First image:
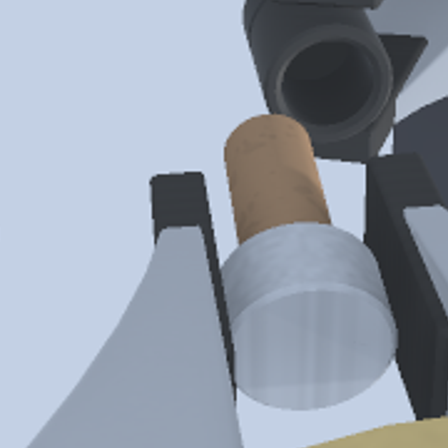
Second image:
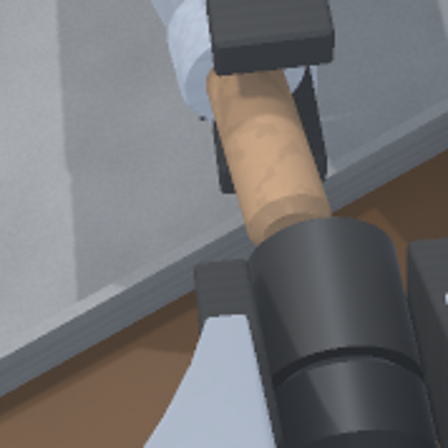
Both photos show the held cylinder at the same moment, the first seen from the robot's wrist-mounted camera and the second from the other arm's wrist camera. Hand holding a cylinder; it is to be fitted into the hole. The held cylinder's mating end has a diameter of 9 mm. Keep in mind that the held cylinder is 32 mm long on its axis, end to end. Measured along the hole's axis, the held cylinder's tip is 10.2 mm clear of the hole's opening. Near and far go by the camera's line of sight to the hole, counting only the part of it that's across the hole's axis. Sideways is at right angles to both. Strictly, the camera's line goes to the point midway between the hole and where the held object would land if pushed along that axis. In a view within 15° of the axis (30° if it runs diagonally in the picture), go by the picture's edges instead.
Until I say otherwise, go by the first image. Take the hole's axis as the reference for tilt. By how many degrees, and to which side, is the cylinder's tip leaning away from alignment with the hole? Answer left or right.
2 degrees, right
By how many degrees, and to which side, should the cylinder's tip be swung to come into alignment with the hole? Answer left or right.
2 degrees, left
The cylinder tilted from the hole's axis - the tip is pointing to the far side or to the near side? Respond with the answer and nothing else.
near side
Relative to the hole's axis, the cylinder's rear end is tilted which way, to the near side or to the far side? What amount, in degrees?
far side, 6 deg
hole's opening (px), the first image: (328, 86)
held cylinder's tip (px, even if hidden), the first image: (265, 144)
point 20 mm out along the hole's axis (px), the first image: (362, 170)
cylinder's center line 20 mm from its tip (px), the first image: (290, 262)
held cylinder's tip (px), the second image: (292, 232)
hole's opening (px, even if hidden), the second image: (319, 261)
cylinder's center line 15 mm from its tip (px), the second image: (260, 130)
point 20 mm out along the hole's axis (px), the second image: (293, 108)
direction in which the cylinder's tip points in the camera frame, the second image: [0.15, 0.82, -0.55]
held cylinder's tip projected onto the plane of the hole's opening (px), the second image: (305, 311)
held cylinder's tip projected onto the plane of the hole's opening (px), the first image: (254, 103)
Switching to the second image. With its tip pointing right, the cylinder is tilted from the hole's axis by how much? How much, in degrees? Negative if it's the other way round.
6
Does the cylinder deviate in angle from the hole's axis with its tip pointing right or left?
right
